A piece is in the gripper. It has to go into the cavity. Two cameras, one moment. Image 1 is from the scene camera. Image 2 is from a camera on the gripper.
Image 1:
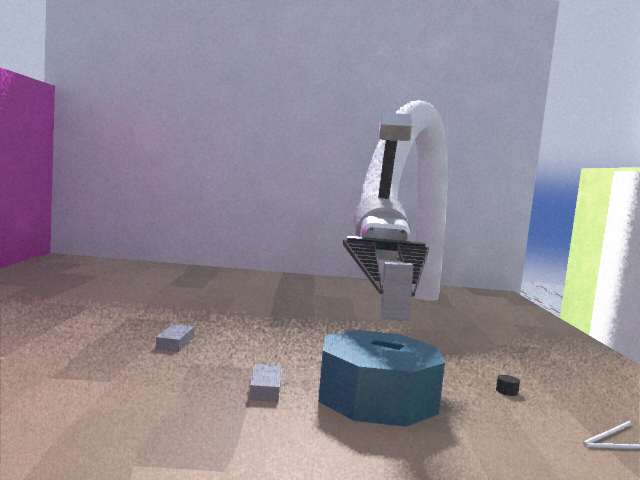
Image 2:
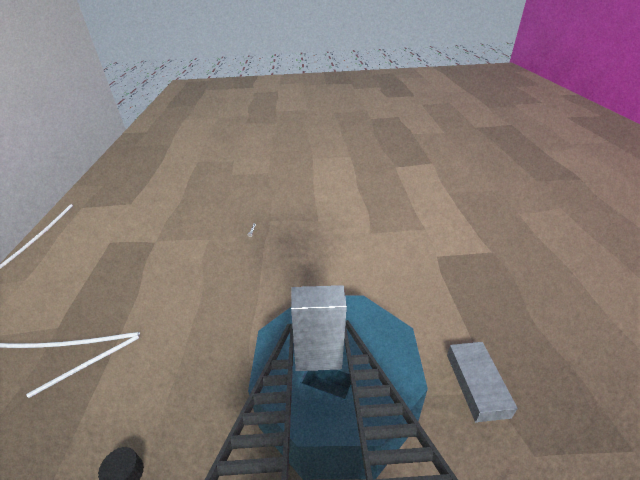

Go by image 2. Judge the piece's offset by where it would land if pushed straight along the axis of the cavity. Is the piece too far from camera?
No
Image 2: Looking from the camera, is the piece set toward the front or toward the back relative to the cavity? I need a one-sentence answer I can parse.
It is set toward the front.
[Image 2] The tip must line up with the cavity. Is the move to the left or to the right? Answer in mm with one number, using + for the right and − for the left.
5.1
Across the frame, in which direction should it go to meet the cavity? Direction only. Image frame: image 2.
right
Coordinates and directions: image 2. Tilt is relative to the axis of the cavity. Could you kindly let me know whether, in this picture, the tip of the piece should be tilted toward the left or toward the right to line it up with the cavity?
The tip should be tilted toward the right.
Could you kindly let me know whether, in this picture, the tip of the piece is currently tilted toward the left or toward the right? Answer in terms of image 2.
The tip is tilted toward the left.
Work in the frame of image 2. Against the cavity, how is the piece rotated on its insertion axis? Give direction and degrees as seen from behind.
Anticlockwise 25.7°
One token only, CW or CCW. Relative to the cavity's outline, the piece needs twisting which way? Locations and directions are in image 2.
CW
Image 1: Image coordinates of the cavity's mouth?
x=386, y=344
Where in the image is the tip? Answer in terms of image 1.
x=394, y=318
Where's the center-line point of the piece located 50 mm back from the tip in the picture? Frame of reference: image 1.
x=398, y=265
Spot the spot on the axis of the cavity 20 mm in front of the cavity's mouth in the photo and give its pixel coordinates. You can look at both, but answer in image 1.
x=389, y=323
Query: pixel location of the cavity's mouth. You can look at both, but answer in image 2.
x=328, y=378
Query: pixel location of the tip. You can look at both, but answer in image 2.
x=318, y=359
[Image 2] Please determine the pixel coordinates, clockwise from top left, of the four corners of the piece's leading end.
x=295, y=349, x=339, y=348, x=341, y=369, x=295, y=371
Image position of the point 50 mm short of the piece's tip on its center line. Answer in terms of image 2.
x=318, y=299
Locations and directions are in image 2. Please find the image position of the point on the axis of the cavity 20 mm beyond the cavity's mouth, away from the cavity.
x=327, y=359
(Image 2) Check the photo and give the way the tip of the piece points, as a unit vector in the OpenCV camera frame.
[0.00, 0.78, 0.63]
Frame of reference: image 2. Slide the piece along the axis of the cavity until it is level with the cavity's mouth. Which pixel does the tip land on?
x=319, y=382
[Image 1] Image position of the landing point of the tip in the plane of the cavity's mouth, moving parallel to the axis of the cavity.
x=392, y=343
